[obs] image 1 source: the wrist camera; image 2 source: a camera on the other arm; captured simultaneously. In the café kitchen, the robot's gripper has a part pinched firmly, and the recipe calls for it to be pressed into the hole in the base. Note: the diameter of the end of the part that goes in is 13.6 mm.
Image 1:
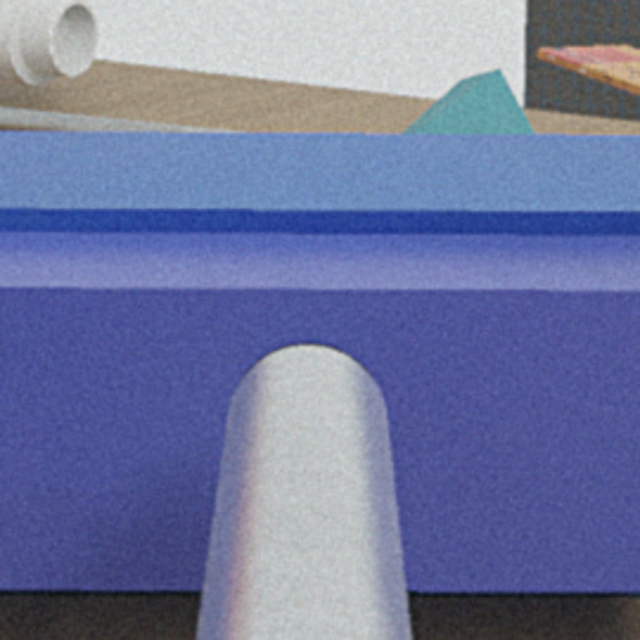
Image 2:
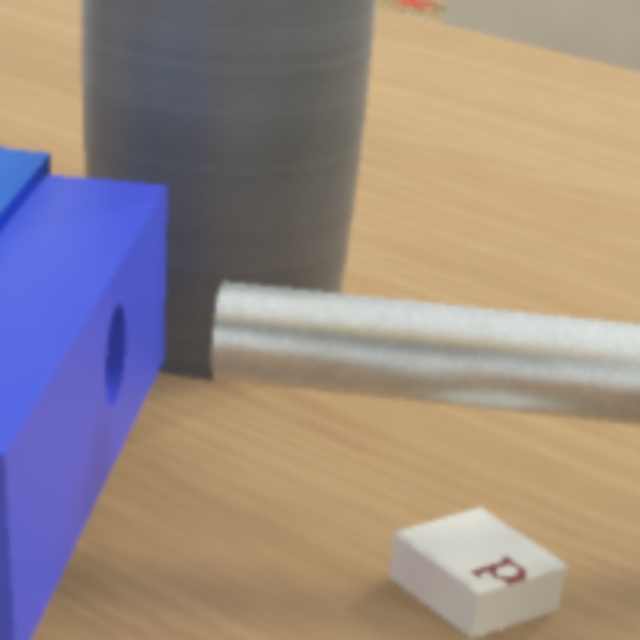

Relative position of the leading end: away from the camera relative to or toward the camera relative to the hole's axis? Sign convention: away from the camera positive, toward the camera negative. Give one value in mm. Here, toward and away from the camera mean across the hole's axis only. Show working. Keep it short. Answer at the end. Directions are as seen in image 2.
Image 2: leading end at (219, 331), hole at (115, 355)
Image 1: leading end at (307, 423), hole at (307, 418)
Let g be the gap along the axis, d the offset away from image 2's camera, and s the offset downward in image 2
s ≈ -4.9 mm
In image 2 it looks 15.0 mm out along the axis: 0.98 g + 0.19 d = 15.0
In image 1 it looks 0.0 mm across the axis (right is positive): 0.93 d - 0.36 s = 0.0
Solving: g = 15.7 mm, d = -1.9 mm
Answer: -1.9

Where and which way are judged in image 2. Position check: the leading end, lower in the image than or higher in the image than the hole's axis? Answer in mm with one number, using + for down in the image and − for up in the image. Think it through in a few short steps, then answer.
Leading end at (219, 331), hole at (115, 355)
Gap along the axis ≈ 15.6 mm
Pushed straight in, it lands at (115, 320)
Its miss has a component of 35.0 px up in the image
Scale that way ≈ 7.09 px/mm
Offset = 35.0 / 7.09 = 4.9 mm
Answer: -4.9
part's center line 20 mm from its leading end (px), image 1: (305, 520)
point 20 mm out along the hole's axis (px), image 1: (305, 503)
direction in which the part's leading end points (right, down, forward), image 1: [-0.01, -0.10, 1.00]
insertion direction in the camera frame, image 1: [-0.01, -0.10, 1.00]
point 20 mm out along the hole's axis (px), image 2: (246, 369)
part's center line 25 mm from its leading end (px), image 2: (388, 349)
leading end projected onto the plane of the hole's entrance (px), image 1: (308, 363)

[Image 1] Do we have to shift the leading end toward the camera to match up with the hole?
no

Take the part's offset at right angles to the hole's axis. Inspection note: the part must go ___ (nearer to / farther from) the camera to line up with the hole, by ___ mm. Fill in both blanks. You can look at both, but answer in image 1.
Farther from, 5.3 mm
